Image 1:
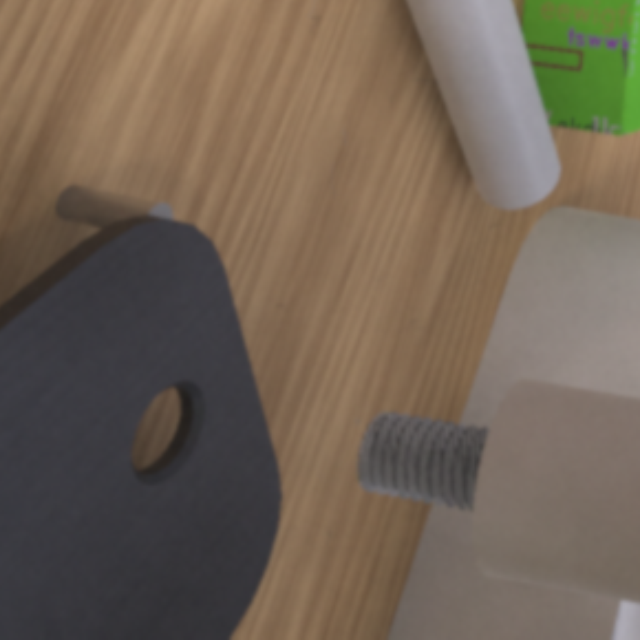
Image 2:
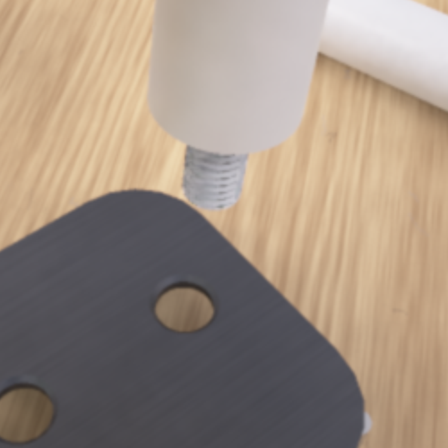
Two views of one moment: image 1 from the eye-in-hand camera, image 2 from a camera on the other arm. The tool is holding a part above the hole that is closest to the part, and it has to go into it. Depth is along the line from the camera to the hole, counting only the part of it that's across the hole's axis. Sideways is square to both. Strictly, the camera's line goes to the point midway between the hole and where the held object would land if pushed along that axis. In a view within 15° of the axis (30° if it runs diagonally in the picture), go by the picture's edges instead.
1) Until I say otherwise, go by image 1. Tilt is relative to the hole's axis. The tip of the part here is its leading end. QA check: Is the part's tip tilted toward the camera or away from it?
The tip is tilted 2° toward the camera.
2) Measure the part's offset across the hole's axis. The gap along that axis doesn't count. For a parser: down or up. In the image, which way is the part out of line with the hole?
up
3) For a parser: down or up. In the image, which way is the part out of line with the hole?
up
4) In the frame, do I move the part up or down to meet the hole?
down
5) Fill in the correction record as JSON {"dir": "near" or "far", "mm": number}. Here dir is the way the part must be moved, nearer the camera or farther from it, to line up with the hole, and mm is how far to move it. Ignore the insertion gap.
{"dir": "near", "mm": 2.4}
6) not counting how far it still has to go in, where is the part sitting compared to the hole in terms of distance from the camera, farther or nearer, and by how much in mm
farther, 2.4 mm
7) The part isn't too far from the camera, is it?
Yes, it is.
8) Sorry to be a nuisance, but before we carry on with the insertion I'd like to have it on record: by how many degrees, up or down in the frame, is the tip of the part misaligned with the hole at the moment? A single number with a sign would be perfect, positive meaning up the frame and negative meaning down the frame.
-4°
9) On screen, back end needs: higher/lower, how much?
Lower, 4°
